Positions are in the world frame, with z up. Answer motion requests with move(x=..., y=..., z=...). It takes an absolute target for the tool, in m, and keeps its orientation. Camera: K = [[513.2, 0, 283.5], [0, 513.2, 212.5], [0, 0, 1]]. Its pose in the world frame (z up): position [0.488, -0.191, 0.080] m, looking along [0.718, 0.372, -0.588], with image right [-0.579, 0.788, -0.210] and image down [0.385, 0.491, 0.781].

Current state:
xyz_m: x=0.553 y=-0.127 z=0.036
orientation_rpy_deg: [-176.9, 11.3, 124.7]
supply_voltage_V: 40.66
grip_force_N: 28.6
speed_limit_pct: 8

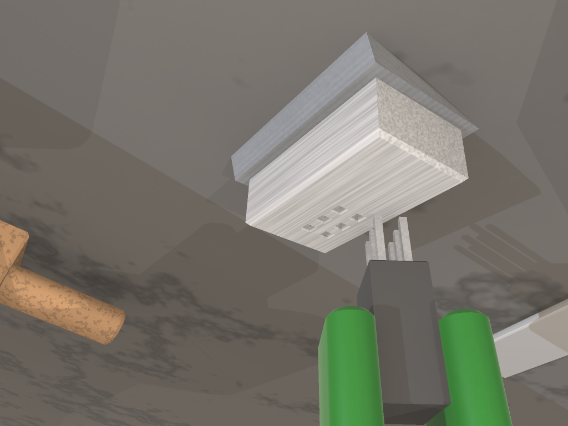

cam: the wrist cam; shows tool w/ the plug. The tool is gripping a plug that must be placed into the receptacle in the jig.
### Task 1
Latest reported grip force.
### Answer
28.6 N
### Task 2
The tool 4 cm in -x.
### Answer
move(x=0.513, y=-0.127, z=0.036)
